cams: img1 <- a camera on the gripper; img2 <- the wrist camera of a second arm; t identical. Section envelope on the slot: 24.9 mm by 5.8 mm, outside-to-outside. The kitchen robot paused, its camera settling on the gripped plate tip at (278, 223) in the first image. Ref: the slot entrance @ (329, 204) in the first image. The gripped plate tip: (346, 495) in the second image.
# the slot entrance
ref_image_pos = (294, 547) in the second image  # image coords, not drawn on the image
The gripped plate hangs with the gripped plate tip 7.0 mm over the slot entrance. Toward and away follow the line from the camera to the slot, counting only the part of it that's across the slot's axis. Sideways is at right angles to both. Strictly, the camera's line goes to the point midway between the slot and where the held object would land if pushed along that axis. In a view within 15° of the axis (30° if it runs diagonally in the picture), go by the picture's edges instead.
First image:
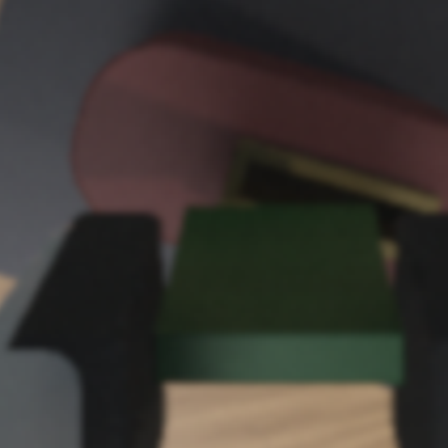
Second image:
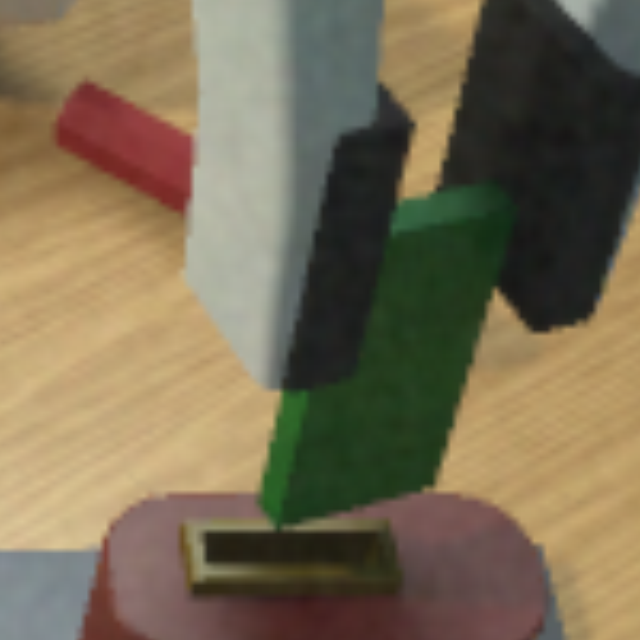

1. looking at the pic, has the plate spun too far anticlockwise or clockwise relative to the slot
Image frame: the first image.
anticlockwise
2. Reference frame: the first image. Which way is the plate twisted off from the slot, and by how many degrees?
Counterclockwise, 17°
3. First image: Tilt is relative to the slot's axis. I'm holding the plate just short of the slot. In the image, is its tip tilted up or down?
Up
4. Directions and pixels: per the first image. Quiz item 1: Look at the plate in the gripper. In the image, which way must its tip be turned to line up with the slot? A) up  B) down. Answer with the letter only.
B
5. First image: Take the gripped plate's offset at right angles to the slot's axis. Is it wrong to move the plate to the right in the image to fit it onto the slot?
No
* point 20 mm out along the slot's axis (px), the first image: (336, 228)
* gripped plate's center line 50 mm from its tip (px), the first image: (278, 359)
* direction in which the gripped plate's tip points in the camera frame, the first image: [0.00, -0.20, 0.98]
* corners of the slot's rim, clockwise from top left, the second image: (200, 531), (379, 529), (387, 565), (207, 566)
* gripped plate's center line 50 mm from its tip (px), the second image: (420, 211)
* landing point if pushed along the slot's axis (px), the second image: (334, 526)
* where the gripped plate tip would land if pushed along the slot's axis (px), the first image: (278, 214)
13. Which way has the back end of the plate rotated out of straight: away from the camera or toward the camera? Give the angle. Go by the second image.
Away from the camera, 5°
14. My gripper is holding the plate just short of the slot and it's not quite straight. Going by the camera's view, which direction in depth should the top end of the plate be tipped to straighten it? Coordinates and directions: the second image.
Toward the camera
